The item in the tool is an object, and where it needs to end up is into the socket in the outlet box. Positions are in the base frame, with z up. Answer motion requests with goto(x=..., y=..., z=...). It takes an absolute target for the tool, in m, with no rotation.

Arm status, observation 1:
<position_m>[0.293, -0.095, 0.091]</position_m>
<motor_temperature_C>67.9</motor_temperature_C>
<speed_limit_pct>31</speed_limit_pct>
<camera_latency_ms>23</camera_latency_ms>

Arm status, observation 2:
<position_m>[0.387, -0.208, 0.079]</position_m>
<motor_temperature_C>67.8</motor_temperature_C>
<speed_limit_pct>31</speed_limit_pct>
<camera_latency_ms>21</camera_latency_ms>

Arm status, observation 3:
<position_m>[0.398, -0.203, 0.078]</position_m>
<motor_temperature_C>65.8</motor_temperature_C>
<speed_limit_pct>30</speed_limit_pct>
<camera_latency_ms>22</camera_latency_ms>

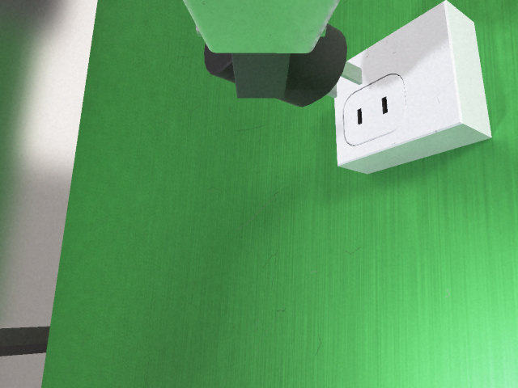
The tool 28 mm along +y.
goto(x=0.398, y=-0.175, z=0.078)
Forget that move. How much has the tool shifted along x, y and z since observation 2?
[0.011, 0.005, -0.001]
